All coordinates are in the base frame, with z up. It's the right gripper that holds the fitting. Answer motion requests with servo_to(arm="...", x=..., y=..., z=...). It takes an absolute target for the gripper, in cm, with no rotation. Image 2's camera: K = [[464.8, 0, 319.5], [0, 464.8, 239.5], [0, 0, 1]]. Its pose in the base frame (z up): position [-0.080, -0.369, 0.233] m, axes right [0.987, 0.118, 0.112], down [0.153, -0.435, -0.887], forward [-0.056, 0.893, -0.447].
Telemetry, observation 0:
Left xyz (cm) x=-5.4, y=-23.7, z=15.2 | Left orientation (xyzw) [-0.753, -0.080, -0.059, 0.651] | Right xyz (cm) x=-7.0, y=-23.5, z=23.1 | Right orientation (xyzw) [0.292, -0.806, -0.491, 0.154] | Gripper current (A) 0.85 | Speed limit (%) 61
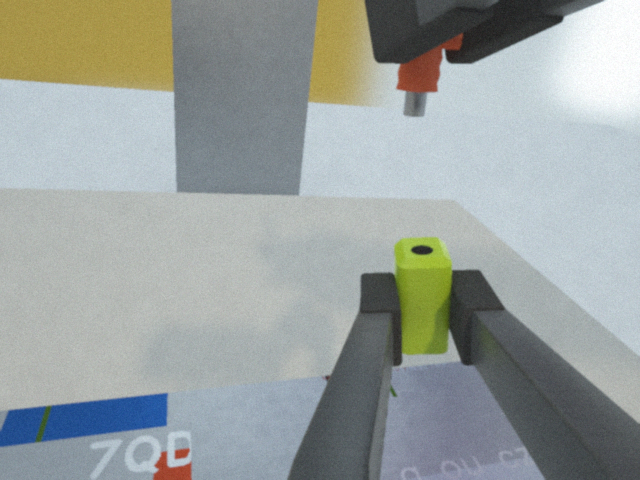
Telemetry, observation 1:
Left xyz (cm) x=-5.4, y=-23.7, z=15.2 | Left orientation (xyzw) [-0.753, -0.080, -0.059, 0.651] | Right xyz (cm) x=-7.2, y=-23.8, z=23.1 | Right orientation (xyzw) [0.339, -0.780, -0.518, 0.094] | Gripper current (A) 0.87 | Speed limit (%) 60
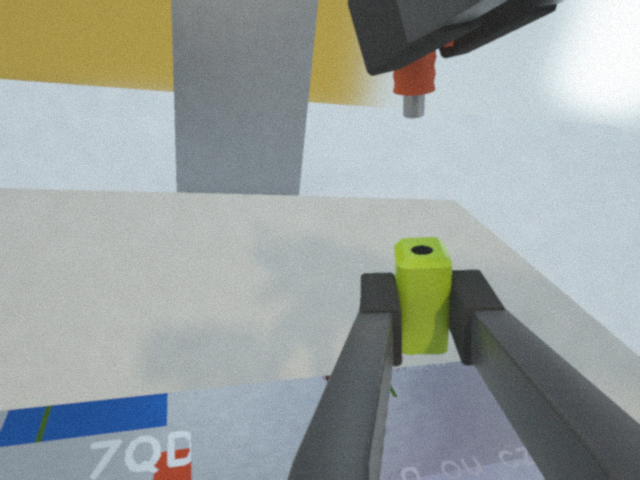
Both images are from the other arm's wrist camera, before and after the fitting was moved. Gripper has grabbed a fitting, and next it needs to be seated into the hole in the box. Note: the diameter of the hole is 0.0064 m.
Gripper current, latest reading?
0.87 A

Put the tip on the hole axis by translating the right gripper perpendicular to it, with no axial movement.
servo_to(arm="right", x=-7.0, y=-24.1, z=23.1)
